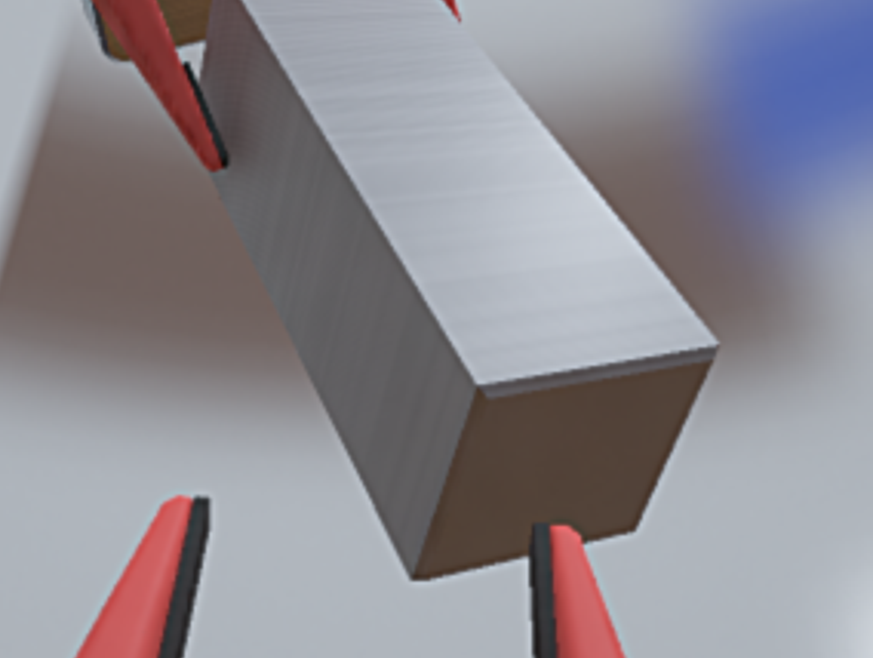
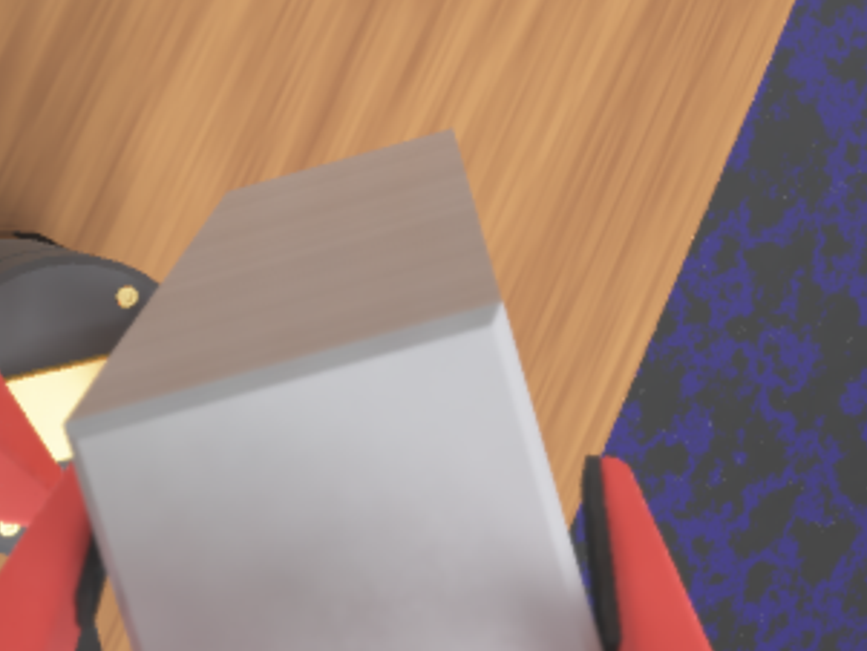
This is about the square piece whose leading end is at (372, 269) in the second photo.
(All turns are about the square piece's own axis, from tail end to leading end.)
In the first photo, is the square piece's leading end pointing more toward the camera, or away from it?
toward

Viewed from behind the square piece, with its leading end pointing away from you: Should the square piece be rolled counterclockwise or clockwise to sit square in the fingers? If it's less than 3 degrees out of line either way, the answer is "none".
clockwise

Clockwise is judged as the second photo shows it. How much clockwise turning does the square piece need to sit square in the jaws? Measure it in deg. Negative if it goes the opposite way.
20

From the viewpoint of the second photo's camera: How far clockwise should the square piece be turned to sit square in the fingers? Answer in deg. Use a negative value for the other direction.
20

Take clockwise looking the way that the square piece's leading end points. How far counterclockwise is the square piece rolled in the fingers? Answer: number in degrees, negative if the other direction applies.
20
